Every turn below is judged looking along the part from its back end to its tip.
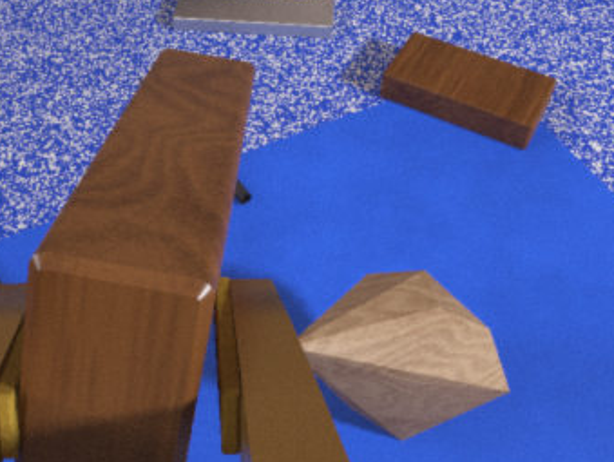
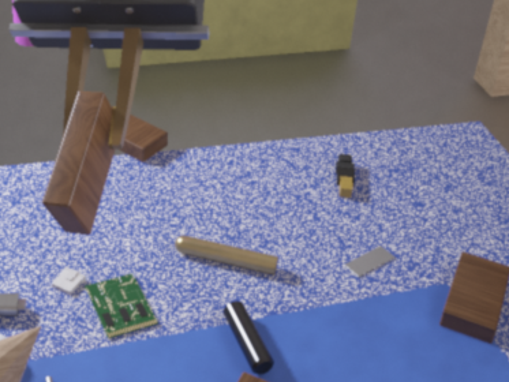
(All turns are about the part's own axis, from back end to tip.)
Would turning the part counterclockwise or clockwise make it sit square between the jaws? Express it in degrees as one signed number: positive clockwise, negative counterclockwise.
-8

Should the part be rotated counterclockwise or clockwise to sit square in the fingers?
Counterclockwise
